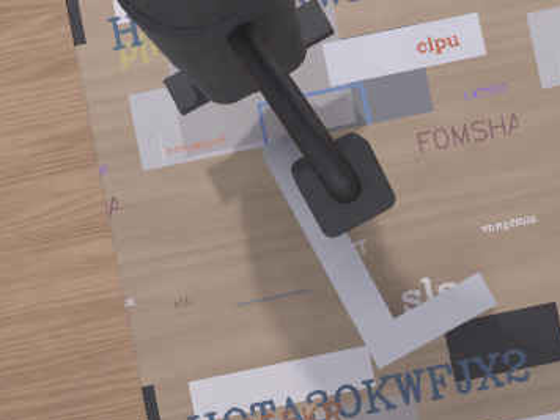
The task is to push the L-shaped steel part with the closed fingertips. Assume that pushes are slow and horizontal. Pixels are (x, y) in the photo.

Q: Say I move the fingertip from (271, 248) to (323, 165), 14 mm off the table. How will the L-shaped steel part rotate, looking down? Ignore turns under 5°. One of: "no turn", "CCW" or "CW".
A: CW
